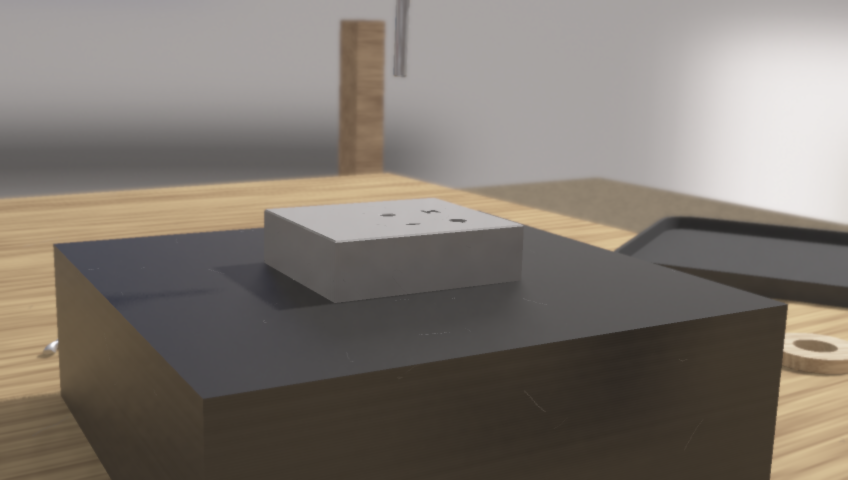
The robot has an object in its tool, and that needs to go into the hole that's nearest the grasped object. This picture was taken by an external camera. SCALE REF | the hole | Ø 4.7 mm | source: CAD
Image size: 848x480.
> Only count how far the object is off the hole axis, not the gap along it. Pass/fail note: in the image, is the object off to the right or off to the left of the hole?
Off to the right
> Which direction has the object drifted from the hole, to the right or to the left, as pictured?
It has drifted to the right.
